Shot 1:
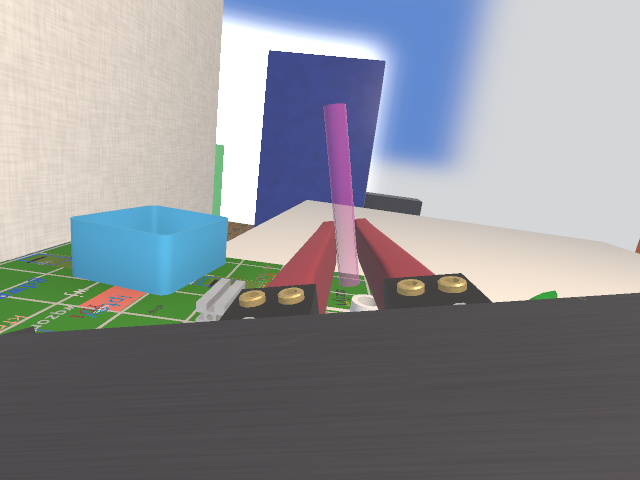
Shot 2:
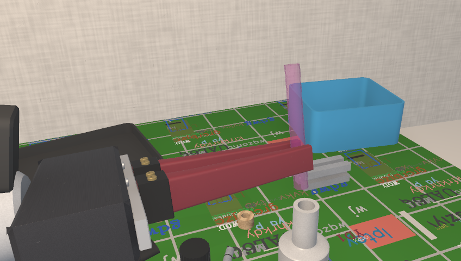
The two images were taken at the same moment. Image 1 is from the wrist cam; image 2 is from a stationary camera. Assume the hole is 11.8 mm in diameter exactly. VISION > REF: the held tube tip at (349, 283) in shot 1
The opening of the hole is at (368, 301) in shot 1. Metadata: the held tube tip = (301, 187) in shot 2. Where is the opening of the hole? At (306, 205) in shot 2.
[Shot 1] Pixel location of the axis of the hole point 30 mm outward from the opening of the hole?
(378, 244)

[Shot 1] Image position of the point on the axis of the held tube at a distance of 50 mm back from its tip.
(341, 185)

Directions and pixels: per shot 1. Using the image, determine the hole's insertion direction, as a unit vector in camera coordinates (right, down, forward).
[-0.12, 0.97, 0.23]

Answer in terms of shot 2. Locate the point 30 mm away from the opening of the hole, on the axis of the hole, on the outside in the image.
(308, 167)

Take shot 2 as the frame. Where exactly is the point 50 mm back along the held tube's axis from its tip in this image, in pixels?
(296, 118)

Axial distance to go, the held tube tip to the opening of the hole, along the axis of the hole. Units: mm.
8 mm

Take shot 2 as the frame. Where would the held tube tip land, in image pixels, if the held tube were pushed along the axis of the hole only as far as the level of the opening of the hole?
(300, 196)

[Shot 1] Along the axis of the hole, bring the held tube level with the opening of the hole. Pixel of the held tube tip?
(347, 297)

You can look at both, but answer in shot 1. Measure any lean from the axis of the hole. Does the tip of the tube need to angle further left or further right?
Further left

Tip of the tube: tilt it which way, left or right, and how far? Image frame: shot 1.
13° to the left
